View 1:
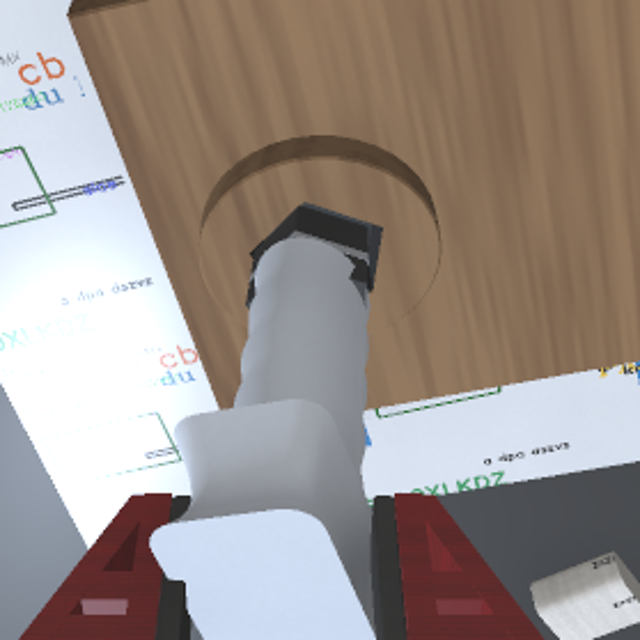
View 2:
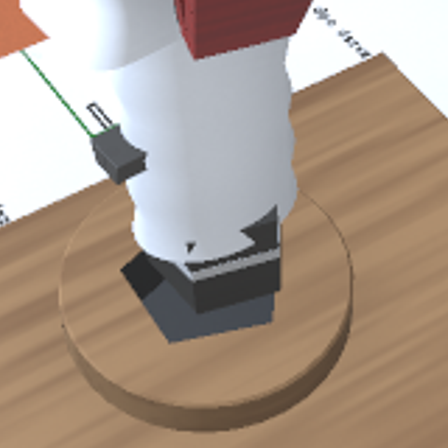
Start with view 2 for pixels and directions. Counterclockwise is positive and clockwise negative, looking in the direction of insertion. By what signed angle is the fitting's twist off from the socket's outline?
+4°

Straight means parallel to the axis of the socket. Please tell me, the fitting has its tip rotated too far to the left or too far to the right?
Too far to the right.

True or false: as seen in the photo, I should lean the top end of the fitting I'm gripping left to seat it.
False

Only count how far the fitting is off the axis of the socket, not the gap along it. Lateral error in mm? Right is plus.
2.2 mm

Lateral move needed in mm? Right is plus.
-2.2 mm

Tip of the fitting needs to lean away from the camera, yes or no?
Yes

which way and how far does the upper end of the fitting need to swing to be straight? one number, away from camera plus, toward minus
-5°

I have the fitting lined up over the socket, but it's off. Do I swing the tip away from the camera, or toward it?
Away from the camera.

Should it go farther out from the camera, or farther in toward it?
Farther in toward the camera, 1.2 mm.
